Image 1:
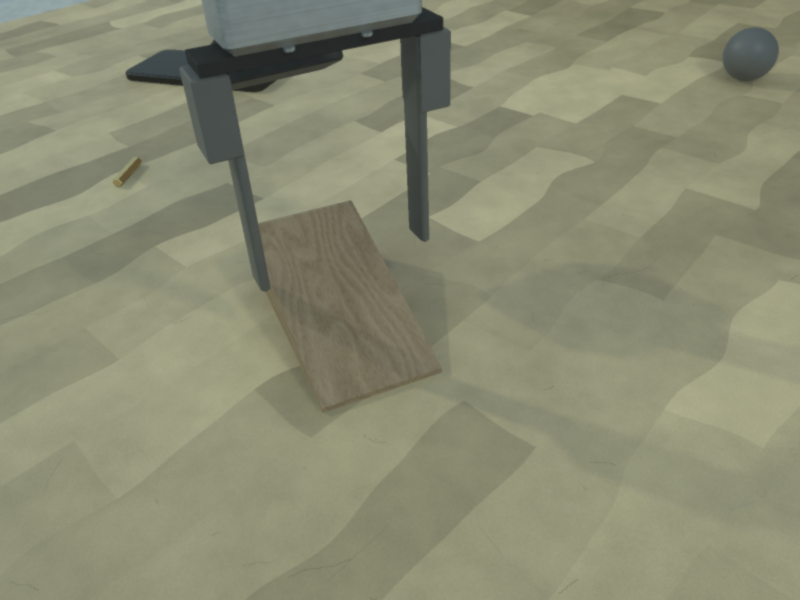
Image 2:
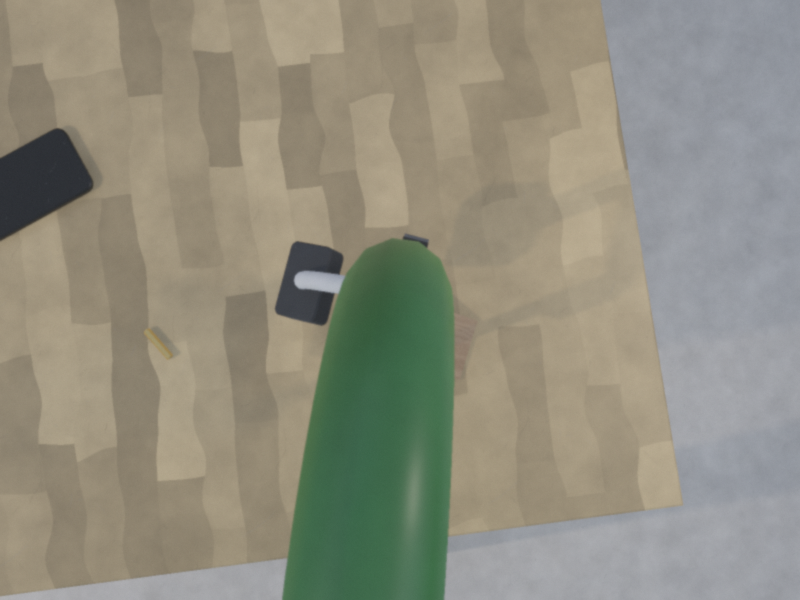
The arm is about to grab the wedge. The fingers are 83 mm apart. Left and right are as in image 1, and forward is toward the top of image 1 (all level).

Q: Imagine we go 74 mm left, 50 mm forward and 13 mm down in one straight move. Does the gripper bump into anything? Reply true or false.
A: true
